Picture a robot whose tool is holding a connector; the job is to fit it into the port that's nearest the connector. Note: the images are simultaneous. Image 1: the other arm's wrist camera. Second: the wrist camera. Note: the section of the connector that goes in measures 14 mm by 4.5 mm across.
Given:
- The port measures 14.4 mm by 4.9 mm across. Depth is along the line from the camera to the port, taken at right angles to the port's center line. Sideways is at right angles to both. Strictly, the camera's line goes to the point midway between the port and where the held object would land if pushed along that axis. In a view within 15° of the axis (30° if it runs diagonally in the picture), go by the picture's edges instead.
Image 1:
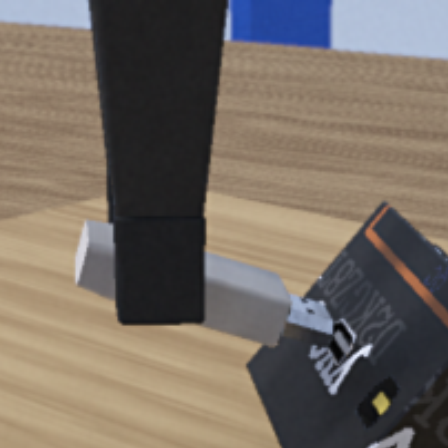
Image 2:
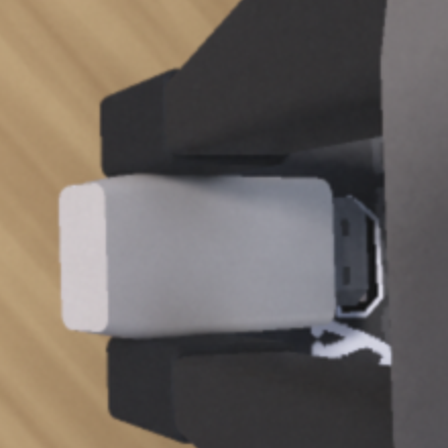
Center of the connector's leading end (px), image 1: (325, 324)
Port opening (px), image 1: (338, 339)
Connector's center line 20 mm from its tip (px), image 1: (219, 293)
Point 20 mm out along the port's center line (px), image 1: (255, 270)
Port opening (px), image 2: (357, 259)
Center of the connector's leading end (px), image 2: (352, 251)
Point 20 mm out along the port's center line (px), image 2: (309, 262)
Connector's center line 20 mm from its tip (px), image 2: (243, 254)
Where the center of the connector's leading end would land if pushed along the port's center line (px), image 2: (360, 251)
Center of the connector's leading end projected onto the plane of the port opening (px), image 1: (339, 336)

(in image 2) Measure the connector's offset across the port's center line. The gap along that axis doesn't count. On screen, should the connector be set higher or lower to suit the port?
lower

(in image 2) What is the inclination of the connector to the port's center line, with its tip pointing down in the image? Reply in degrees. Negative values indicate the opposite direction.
-0.5
